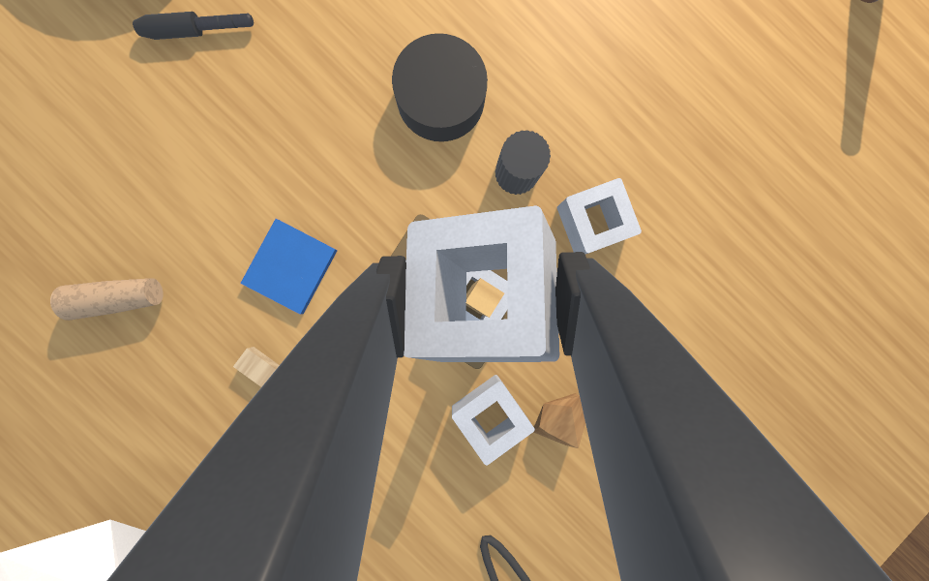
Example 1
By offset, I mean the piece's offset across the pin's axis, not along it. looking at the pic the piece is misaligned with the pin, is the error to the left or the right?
to the left

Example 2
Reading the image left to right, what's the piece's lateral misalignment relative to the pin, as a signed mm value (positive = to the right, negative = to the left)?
-1 mm

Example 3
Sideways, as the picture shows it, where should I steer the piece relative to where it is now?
Further right

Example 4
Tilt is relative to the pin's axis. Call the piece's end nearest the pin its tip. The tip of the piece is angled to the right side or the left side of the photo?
It is angled to the right side.

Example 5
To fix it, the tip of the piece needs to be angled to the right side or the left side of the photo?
It needs to be angled to the left side.

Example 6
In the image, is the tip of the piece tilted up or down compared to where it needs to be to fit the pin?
down

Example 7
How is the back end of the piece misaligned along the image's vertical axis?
Tilted up

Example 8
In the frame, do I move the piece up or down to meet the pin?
up

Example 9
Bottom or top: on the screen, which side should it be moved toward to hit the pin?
top

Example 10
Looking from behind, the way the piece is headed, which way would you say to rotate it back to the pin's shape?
Clockwise.

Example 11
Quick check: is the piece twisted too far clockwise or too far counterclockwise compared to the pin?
counterclockwise

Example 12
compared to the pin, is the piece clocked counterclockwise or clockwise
counterclockwise
